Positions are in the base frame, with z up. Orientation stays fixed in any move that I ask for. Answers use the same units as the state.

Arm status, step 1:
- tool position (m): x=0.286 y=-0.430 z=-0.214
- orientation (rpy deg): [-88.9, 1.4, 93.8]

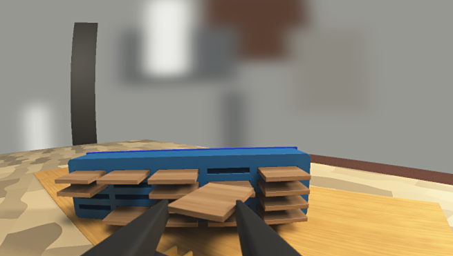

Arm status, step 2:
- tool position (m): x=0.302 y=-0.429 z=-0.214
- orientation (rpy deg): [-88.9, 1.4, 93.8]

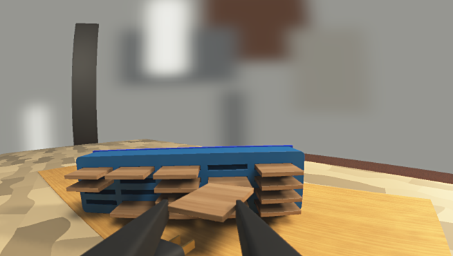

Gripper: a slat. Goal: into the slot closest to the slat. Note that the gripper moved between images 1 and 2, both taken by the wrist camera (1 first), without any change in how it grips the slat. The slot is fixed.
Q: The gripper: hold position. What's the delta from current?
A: x=0.000 y=0.000 z=0.000

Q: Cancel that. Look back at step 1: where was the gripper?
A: x=0.286 y=-0.430 z=-0.214
